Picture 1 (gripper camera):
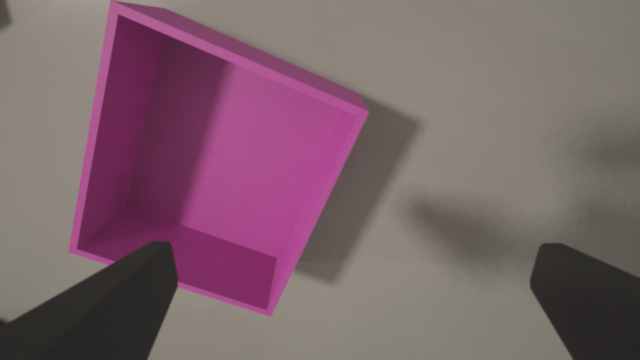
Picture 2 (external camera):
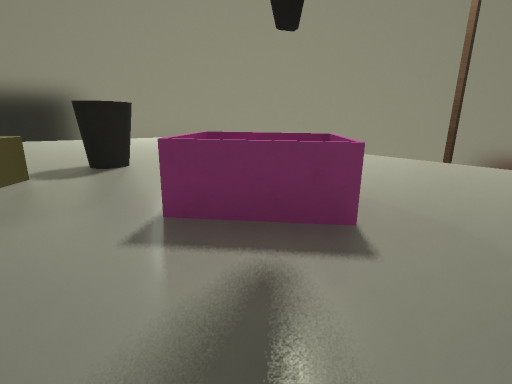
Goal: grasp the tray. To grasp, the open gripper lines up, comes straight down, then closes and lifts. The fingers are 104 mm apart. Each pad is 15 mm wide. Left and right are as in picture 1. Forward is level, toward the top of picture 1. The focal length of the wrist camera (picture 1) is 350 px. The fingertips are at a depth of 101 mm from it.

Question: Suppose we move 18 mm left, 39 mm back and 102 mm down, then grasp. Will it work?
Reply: Yes
